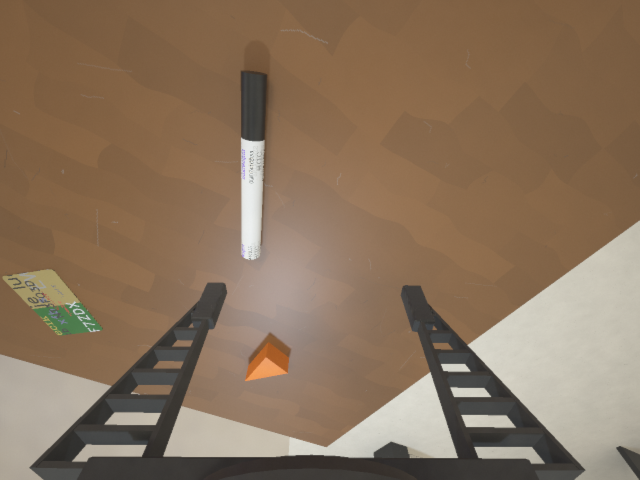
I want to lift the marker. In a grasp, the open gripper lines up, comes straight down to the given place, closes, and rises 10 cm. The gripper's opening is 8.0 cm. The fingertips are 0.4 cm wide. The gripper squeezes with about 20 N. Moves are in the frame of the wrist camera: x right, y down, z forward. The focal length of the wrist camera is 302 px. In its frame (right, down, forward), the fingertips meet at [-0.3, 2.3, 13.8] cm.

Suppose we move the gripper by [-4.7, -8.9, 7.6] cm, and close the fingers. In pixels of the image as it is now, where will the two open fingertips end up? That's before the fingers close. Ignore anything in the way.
[193, 145] and [306, 147]

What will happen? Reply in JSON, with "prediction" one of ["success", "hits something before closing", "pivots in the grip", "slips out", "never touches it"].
{"prediction": "success"}
